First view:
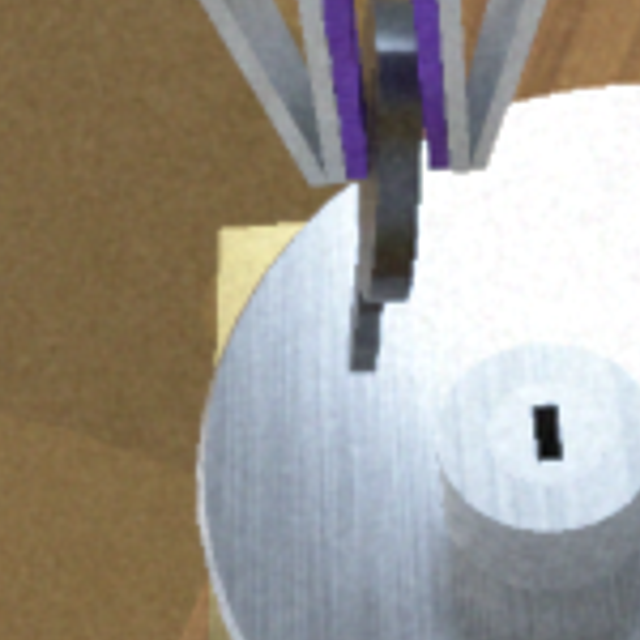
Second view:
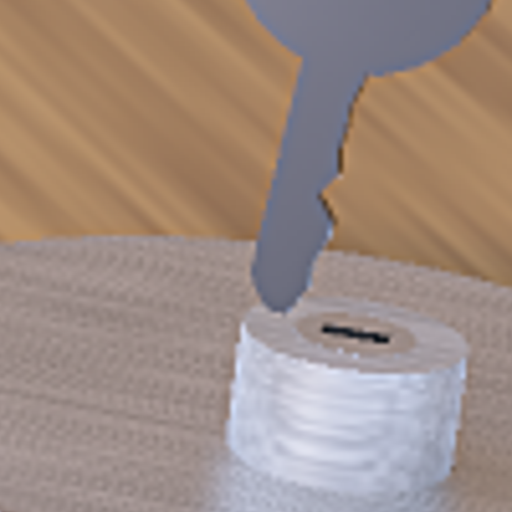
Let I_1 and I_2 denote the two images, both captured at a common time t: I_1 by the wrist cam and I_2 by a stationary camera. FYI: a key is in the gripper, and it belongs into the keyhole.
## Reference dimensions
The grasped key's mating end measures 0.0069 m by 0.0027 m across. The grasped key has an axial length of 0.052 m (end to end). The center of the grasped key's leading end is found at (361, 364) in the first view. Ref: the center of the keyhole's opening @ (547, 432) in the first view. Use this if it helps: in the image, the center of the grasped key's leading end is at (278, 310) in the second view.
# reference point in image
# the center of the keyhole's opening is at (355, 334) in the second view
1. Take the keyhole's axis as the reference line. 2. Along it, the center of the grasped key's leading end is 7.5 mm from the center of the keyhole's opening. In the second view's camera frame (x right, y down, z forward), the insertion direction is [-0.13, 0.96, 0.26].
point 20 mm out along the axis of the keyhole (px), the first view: (545, 322)
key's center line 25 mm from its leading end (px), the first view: (377, 231)
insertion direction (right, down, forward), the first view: [0.06, 0.65, 0.76]
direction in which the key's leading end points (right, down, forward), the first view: [-0.09, 0.59, 0.80]
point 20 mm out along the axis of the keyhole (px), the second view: (381, 150)
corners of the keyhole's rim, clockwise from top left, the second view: (324, 324), (391, 336), (387, 344), (319, 332)
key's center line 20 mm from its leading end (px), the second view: (326, 115)
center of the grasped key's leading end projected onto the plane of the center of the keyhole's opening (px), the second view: (268, 381)
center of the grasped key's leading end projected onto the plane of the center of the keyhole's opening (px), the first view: (366, 404)
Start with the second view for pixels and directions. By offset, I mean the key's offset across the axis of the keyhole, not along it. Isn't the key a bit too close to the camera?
Yes
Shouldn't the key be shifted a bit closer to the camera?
No
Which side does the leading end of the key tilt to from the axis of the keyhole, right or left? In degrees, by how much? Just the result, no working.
6° left
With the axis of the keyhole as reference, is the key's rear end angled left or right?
right
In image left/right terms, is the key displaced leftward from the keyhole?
Yes
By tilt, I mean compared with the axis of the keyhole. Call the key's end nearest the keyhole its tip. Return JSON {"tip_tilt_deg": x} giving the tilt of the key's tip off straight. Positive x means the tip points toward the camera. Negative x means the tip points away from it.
{"tip_tilt_deg": 7}
